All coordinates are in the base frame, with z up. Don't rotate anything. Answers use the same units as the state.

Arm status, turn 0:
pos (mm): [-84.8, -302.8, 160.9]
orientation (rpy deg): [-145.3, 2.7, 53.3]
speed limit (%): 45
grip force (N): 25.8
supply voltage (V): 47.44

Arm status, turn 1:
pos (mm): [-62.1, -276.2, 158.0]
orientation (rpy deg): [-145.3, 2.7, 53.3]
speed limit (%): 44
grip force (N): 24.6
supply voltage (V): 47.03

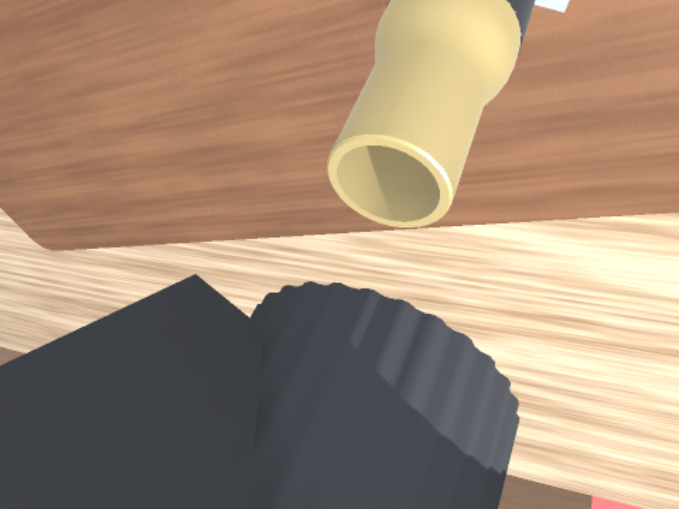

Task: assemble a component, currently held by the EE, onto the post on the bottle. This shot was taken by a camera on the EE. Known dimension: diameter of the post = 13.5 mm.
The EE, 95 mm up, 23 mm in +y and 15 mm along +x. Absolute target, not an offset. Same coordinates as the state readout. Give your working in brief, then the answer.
Now at [-62.1, -276.2, 158.0]
Move by [15.0, 23.0, 95.0]
x: -62.1 + 15.0 = -47.1
y: -276.2 + 23.0 = -253.2
z: 158.0 + 95.0 = 253.0
So: [-47.1, -253.2, 253.0]
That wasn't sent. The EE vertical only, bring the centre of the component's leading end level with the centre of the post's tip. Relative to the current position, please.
[0.0, 0.0, -24.8]
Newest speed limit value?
44%
